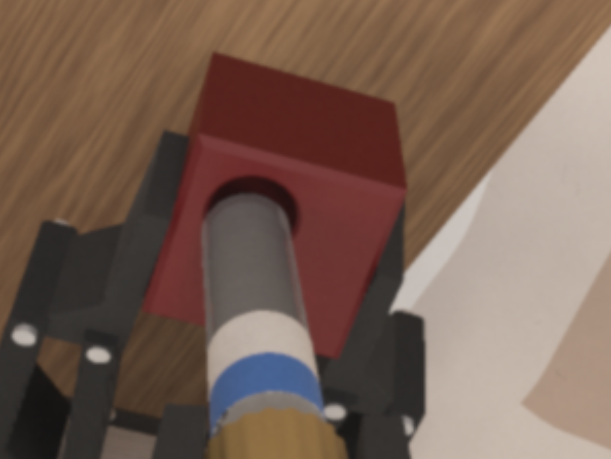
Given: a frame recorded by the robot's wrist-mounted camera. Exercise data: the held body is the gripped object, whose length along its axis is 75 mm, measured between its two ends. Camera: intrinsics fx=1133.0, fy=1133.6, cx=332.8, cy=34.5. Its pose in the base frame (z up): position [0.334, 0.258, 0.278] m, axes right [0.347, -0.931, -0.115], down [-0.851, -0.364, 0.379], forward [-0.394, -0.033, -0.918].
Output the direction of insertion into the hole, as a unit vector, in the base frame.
[-0.01, 0.14, -0.99]
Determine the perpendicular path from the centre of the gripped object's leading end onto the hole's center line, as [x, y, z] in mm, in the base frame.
[1.5, -0.7, -0.1]
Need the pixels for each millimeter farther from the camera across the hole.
4.6
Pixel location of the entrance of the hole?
(252, 217)
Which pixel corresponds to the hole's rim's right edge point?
(296, 220)
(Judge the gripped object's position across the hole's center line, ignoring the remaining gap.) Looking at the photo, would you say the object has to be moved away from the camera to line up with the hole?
No
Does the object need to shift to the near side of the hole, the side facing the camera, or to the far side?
near
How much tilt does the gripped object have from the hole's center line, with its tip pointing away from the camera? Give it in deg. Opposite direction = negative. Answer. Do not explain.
4
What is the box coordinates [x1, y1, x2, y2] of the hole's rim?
[207, 178, 296, 254]
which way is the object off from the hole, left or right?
left
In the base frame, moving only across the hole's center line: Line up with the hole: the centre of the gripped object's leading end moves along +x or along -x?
+x
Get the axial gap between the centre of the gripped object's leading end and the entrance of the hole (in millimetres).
2.3
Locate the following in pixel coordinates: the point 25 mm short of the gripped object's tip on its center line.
(254, 310)
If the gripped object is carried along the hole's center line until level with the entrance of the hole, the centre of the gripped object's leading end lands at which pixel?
(245, 222)
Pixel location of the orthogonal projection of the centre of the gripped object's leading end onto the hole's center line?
(251, 224)
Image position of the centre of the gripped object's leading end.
(245, 230)
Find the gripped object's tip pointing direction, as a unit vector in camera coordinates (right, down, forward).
[-0.13, -0.35, 0.93]
